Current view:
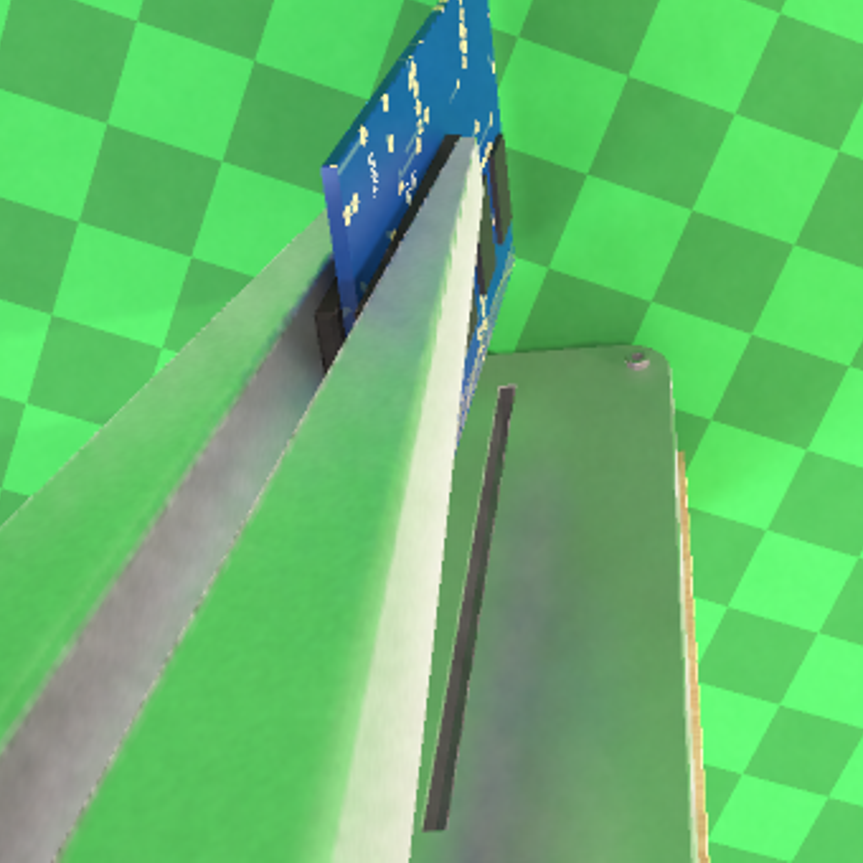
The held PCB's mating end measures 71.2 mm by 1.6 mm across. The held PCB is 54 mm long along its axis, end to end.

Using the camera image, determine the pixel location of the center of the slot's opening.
(478, 558)
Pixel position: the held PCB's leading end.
(465, 403)
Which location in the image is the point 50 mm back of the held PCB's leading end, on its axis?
(425, 63)
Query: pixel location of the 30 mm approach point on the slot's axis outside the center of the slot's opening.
(452, 368)
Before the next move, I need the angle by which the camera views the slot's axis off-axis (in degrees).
47.1°
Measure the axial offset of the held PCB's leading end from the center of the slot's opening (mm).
19 mm
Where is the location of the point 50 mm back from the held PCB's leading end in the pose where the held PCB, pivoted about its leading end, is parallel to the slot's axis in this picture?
(420, 63)
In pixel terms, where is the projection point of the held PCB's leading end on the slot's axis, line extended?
(462, 440)
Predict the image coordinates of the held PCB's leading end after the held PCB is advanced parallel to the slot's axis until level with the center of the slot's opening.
(481, 516)
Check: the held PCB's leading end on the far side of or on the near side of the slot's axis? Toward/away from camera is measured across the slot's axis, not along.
Far side
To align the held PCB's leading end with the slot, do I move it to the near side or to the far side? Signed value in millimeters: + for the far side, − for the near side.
-7
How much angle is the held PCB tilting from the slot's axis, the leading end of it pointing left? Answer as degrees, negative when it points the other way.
+0.7
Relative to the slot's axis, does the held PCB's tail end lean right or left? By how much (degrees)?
Right, 0.7°
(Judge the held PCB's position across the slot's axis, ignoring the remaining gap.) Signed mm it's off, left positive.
-1 mm
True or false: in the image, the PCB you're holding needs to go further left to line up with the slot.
True
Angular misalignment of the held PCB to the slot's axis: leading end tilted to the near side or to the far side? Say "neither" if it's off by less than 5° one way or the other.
neither
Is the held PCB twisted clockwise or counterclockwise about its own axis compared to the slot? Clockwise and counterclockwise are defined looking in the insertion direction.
Clockwise
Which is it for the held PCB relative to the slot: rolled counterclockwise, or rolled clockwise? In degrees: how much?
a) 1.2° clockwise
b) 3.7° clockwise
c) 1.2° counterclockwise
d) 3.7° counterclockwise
b
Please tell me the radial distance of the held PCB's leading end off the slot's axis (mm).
7 mm
